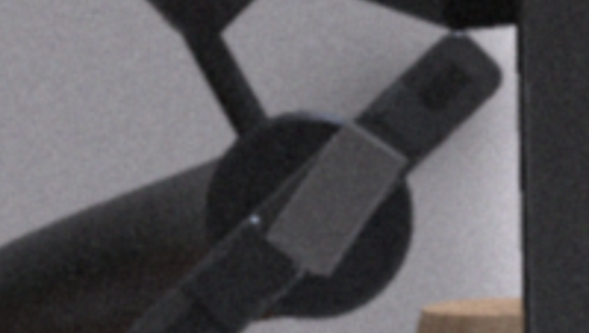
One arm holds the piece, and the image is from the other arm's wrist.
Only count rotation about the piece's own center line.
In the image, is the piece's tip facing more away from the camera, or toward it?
Toward
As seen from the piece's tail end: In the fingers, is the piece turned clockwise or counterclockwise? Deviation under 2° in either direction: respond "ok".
Clockwise
